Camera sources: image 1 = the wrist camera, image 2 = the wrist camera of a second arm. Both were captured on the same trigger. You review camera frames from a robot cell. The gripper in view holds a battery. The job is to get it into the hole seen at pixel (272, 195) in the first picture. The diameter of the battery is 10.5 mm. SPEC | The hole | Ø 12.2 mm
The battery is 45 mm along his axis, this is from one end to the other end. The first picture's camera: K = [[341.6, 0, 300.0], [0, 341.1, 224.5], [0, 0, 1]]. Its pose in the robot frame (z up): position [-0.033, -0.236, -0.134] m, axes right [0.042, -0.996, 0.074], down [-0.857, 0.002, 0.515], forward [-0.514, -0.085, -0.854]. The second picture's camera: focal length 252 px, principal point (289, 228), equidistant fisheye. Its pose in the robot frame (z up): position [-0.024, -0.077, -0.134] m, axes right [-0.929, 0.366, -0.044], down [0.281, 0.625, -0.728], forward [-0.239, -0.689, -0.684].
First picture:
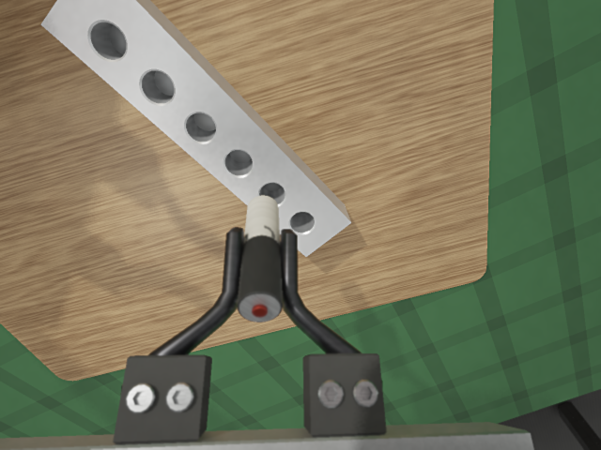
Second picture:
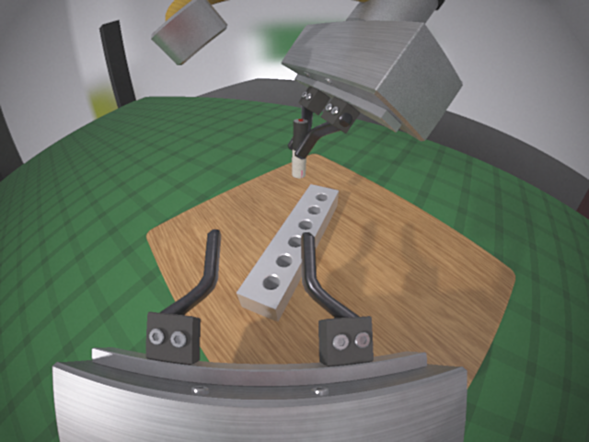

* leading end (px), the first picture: (263, 208)
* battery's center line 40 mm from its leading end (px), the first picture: (260, 295)
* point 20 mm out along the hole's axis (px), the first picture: (272, 216)
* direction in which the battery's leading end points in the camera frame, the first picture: [-0.07, -0.57, 0.82]
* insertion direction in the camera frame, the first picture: [-0.07, -0.52, 0.85]
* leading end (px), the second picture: (298, 175)
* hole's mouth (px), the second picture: (314, 209)
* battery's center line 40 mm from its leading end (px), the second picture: (300, 126)
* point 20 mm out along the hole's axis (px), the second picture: (314, 191)
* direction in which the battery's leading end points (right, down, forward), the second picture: [-0.01, 0.75, 0.67]
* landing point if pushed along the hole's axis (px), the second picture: (299, 216)
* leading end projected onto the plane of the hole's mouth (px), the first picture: (265, 163)

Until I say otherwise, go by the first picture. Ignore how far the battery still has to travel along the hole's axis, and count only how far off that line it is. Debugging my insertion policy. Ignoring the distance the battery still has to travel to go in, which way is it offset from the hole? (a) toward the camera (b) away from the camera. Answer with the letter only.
a

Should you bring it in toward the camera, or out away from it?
Out away from it

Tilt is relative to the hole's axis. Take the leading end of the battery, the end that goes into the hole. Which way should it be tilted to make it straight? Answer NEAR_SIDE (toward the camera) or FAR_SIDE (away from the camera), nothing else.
FAR_SIDE

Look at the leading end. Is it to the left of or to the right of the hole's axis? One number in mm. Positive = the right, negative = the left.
-3.5

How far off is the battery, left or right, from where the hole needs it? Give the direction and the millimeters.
3.5 mm left

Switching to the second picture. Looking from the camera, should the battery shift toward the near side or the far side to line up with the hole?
Far side

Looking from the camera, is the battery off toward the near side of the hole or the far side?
Near side
